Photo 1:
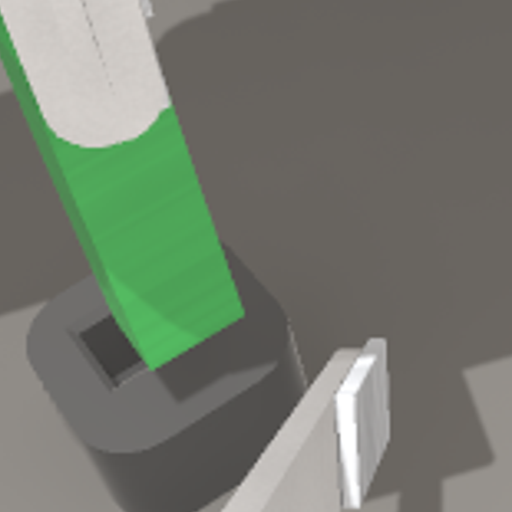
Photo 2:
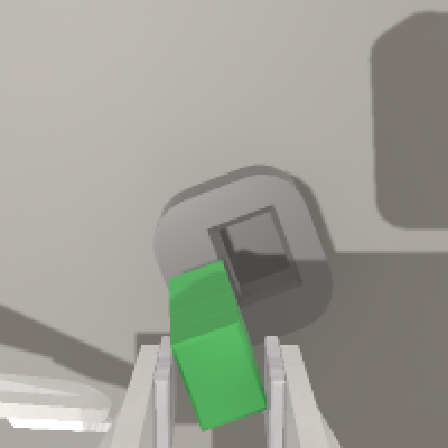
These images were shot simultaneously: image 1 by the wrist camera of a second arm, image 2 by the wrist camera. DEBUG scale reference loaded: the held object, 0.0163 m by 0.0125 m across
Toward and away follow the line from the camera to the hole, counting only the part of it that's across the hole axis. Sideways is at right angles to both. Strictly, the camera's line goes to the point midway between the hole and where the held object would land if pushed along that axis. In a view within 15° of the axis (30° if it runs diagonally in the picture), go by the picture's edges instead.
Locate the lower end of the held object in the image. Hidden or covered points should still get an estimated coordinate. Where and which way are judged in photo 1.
[180, 320]

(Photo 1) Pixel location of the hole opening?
[139, 326]

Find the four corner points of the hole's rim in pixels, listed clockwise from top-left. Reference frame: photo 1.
[75, 328], [165, 274], [205, 324], [113, 381]

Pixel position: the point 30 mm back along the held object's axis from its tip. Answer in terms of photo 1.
[123, 178]

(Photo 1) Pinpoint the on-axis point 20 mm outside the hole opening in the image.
[106, 246]

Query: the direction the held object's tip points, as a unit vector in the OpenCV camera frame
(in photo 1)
[0.07, 0.66, 0.75]

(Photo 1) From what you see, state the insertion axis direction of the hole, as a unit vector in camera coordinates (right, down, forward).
[0.03, 0.63, 0.78]

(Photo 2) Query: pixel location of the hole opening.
[255, 257]

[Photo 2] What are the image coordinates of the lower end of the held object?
[207, 302]

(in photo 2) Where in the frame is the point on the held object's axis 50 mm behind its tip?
[218, 362]

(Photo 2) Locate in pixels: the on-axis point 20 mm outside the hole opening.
[258, 275]

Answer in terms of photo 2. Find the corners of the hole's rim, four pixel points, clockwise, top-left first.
[214, 232], [269, 212], [295, 281], [241, 301]

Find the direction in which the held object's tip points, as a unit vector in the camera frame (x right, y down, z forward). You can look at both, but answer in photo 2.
[-0.01, -0.21, 0.98]

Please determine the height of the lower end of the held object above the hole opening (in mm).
12 mm

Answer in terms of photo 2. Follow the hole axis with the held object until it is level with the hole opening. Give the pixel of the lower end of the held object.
[208, 290]

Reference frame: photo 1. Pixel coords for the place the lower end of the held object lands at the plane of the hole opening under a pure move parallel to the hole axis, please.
[198, 365]

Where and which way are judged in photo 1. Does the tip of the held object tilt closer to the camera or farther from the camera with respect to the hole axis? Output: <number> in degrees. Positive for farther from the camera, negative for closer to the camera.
-3

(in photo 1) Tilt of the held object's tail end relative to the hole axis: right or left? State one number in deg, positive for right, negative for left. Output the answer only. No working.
-1

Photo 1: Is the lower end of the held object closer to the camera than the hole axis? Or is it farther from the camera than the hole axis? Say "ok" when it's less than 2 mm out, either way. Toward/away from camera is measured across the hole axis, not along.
Closer

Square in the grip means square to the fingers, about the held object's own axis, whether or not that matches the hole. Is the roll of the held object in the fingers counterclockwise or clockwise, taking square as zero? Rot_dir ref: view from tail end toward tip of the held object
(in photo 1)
Counterclockwise

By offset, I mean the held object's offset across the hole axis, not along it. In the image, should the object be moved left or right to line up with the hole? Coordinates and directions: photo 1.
Left

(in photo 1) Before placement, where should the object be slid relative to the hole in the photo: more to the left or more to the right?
It should be slid more to the left.
